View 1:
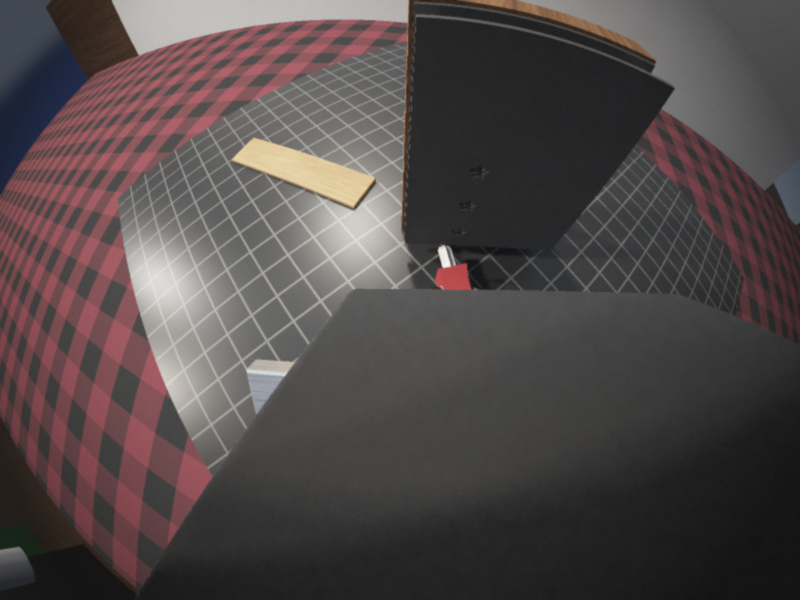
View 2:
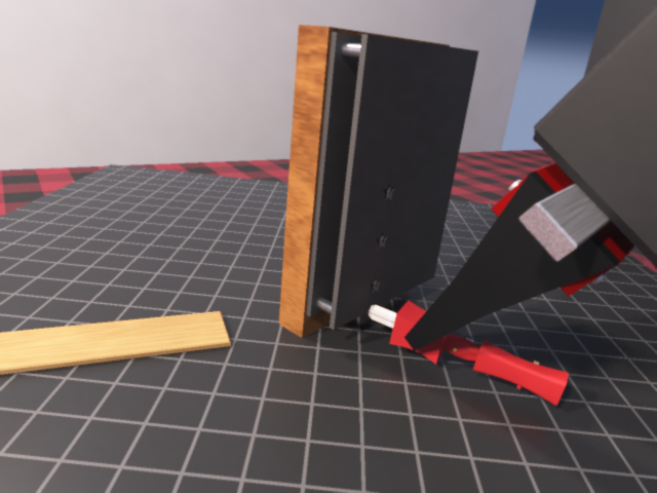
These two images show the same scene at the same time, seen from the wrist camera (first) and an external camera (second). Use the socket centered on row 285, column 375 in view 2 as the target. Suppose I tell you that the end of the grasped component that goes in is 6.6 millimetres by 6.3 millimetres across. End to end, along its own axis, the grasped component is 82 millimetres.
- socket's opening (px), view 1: (458, 232)
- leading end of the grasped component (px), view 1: (443, 247)
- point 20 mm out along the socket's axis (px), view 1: (461, 268)
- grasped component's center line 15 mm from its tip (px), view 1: (450, 273)
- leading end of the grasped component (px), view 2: (370, 310)
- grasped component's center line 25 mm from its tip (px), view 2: (422, 331)
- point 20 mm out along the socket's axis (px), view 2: (412, 302)
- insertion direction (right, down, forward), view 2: [-0.74, -0.32, 0.59]
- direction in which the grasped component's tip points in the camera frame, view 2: [-0.86, -0.32, 0.40]
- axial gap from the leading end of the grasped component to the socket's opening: 4 mm
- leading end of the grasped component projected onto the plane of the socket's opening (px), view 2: (363, 306)
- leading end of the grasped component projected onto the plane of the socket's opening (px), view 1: (443, 240)

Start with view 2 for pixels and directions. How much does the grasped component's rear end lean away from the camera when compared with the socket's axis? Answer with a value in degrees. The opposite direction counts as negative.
12.5

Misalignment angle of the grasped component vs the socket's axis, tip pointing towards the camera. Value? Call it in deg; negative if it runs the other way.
12.5

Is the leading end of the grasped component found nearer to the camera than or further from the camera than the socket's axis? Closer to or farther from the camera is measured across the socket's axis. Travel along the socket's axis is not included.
nearer

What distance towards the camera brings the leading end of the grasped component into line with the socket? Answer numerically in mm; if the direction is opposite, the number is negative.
-1

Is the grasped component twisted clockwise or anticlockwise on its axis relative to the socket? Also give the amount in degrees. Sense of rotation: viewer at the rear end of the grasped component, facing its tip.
anticlockwise, 1.9°

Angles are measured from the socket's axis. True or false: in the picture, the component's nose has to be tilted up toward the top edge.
True

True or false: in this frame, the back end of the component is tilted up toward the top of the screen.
True
